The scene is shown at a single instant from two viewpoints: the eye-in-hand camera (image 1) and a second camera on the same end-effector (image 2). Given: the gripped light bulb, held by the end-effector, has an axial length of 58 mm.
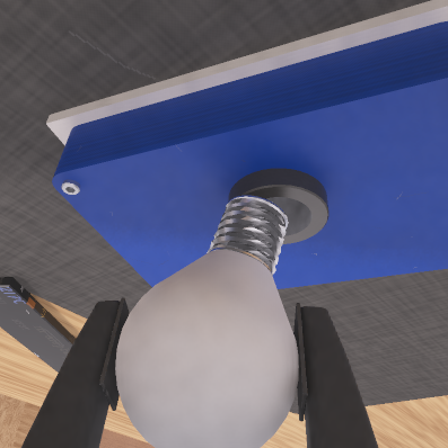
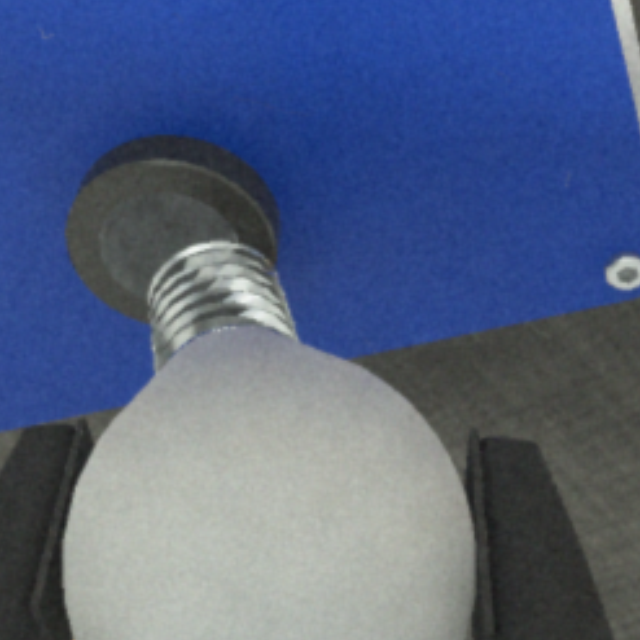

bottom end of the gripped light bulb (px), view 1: (257, 214)
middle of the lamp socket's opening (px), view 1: (277, 217)
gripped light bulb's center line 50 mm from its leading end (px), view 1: (188, 413)
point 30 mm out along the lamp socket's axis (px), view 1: (281, 325)
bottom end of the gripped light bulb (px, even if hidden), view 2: (213, 291)
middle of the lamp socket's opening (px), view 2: (170, 251)
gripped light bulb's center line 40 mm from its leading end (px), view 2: (271, 559)
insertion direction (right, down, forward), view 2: [0.10, -0.54, 0.84]
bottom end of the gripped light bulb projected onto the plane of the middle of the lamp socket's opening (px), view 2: (215, 280)
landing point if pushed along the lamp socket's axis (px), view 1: (257, 207)
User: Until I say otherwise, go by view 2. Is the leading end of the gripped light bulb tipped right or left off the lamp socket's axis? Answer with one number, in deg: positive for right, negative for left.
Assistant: -15
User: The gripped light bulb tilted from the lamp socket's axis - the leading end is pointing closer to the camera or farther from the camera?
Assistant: farther
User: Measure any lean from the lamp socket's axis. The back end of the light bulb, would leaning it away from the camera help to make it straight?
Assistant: Yes
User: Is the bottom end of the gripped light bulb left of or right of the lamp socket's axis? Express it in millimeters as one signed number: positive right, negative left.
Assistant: 6
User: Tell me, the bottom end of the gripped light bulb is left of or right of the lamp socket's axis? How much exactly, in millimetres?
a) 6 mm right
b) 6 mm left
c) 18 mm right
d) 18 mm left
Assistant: a
